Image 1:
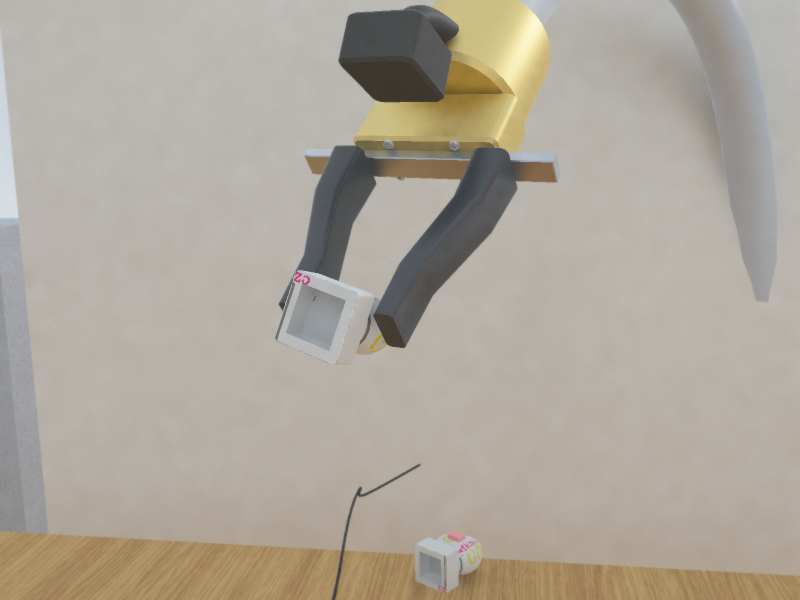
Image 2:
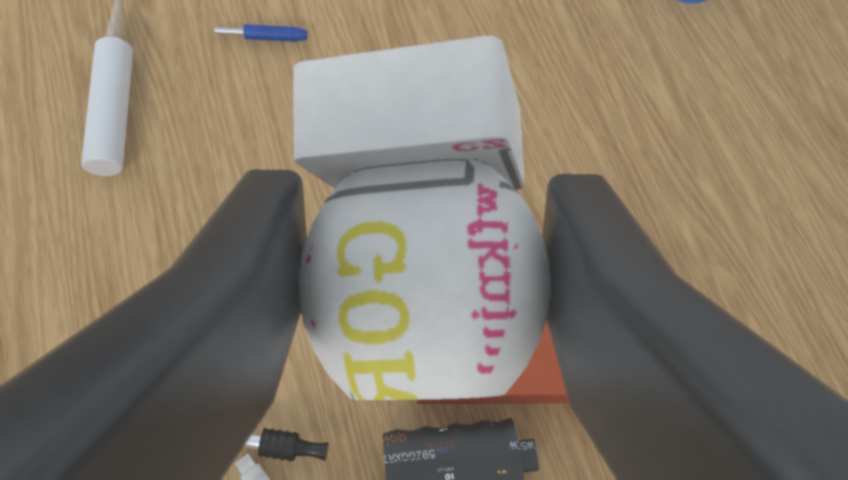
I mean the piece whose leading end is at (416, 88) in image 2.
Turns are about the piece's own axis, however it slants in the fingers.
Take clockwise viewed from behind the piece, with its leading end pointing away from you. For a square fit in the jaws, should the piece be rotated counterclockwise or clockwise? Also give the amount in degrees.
clockwise, 13°
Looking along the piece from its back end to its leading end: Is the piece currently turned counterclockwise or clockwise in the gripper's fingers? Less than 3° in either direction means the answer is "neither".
counterclockwise
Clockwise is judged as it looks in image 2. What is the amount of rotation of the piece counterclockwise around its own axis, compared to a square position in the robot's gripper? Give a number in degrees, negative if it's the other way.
+13
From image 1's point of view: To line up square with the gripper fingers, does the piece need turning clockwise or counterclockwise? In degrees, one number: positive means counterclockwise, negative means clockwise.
+13
